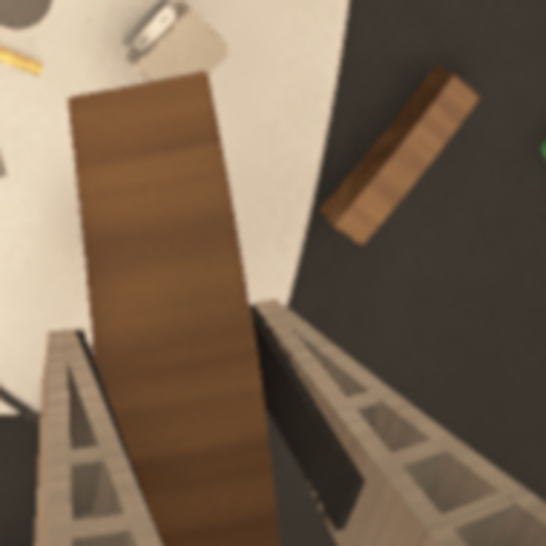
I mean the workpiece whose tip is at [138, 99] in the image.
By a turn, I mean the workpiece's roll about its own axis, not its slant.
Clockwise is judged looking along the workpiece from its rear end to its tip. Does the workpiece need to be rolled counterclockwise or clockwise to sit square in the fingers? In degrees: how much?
Clockwise, 17°
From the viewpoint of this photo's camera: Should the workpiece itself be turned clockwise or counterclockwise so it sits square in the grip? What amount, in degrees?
Clockwise, 17°
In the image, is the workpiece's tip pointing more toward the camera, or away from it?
Away
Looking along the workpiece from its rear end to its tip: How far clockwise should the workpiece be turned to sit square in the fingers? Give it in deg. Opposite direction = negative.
+17
